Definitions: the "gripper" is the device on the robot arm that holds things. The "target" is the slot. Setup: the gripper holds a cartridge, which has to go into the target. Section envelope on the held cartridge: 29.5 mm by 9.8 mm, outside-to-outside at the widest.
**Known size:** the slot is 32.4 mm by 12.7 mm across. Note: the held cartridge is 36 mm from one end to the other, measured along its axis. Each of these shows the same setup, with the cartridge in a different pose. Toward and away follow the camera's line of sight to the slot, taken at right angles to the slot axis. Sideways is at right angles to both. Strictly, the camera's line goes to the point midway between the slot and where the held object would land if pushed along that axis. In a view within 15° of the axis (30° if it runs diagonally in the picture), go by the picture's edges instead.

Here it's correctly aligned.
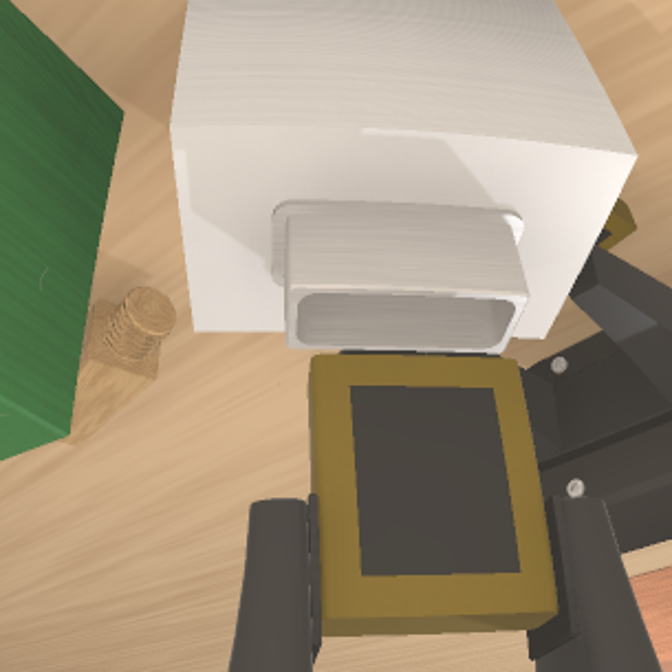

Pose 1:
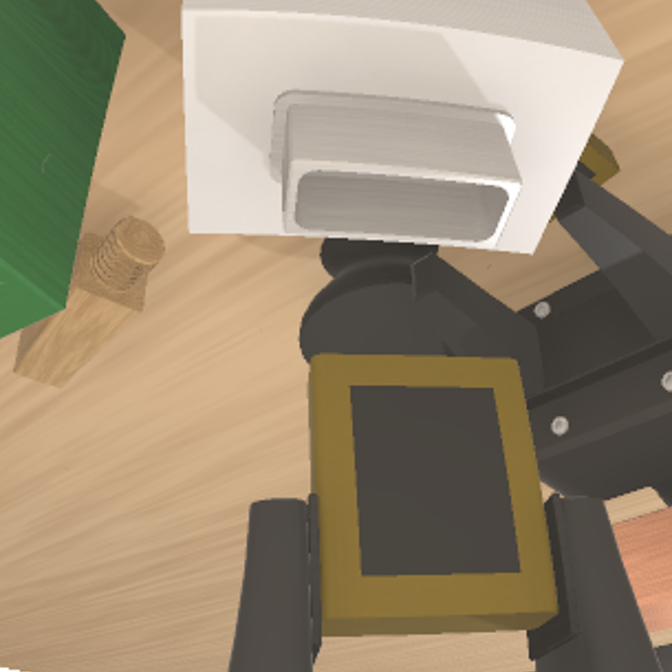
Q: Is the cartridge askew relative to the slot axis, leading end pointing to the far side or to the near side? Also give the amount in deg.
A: 0.0 deg
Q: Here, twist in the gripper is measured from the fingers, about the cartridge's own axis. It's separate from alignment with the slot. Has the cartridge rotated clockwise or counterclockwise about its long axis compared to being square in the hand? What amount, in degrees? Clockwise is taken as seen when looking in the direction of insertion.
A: 0.0 deg

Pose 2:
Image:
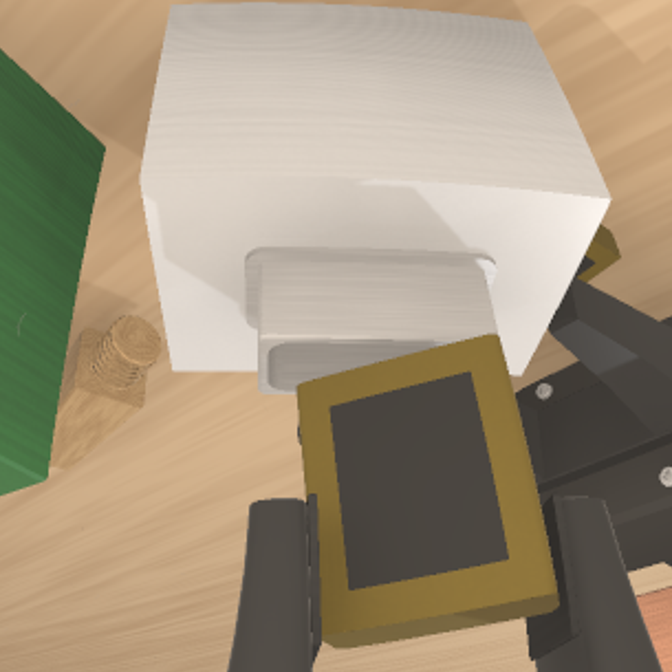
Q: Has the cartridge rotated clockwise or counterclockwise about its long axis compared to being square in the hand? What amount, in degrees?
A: counterclockwise, 23.6 deg

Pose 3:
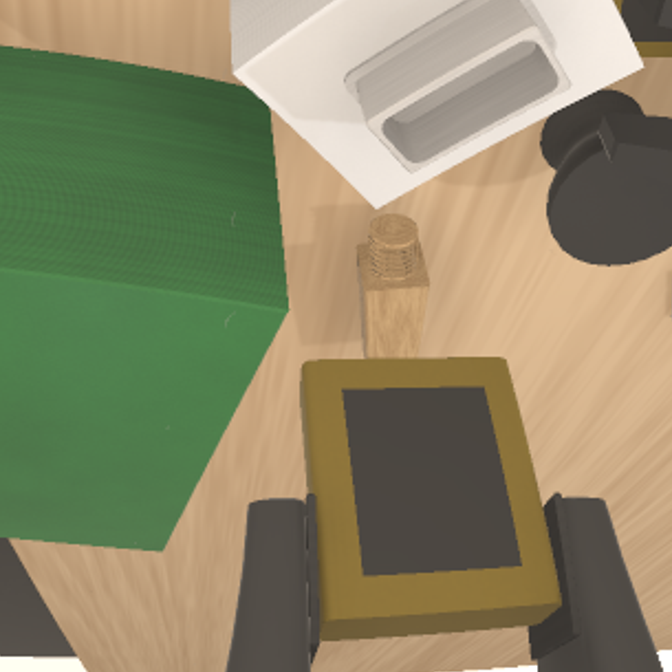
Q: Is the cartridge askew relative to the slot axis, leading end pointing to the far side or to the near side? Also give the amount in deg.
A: 0.0 deg
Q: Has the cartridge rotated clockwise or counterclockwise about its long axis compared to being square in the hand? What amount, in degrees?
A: counterclockwise, 0.1 deg

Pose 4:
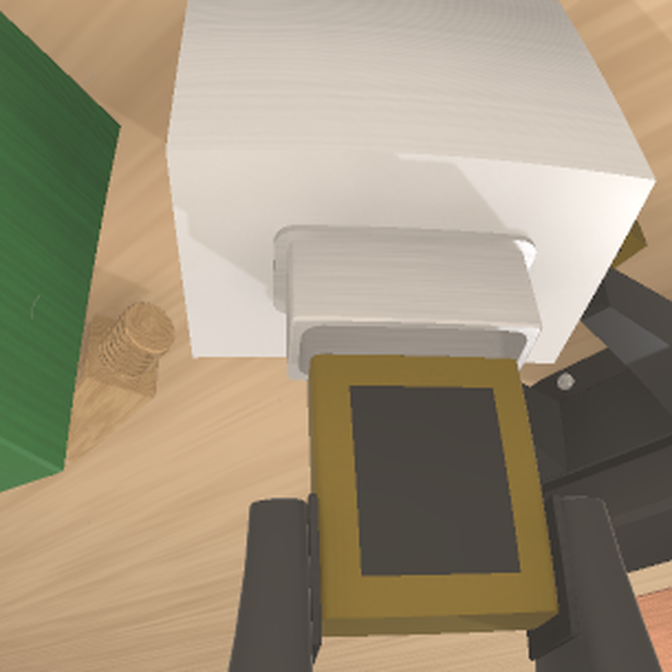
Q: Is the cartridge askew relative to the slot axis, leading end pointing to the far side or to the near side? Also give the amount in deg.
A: 0.0 deg
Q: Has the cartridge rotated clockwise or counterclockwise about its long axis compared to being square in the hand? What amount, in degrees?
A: 0.0 deg

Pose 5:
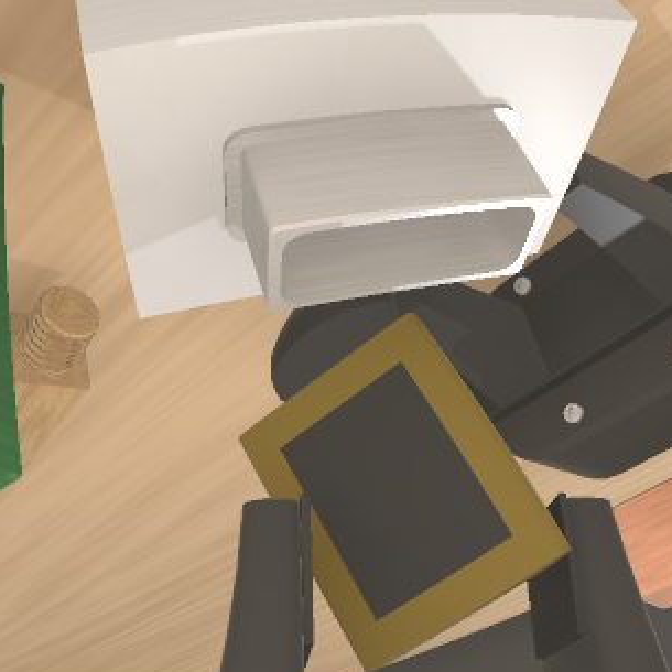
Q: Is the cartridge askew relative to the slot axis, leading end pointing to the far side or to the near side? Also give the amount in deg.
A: near side, 5.8 deg
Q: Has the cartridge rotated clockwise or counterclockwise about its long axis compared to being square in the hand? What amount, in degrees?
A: counterclockwise, 30.2 deg

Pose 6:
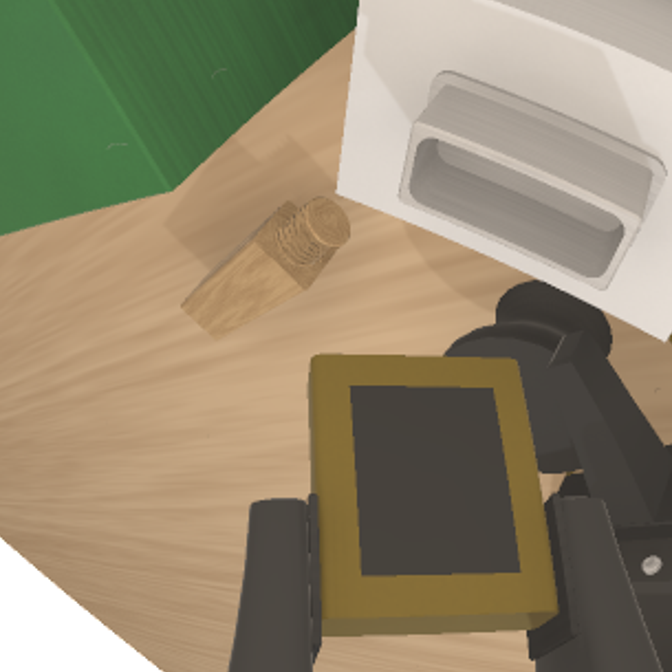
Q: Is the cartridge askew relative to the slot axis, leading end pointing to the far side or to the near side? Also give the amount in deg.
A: near side, 1.0 deg
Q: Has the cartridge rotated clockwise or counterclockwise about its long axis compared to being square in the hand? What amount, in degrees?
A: 0.0 deg

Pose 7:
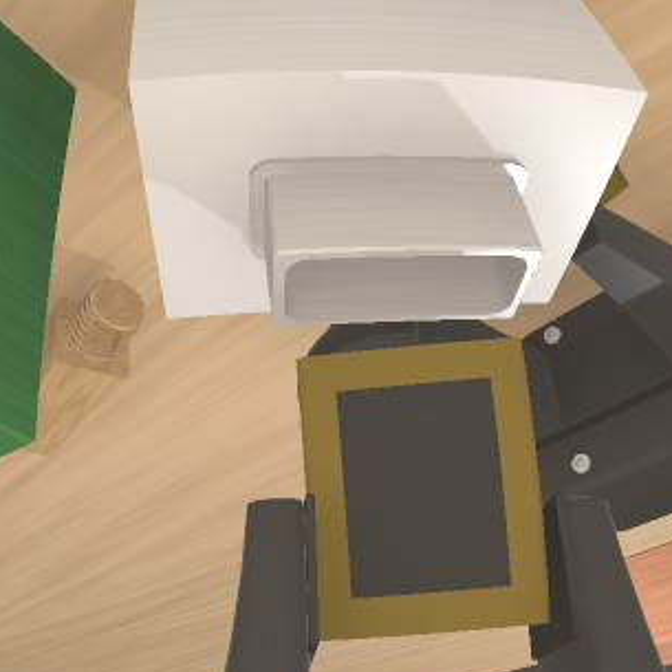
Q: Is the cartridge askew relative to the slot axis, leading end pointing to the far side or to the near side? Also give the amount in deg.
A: near side, 16.5 deg
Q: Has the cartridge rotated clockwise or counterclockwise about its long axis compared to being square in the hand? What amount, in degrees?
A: counterclockwise, 11.0 deg
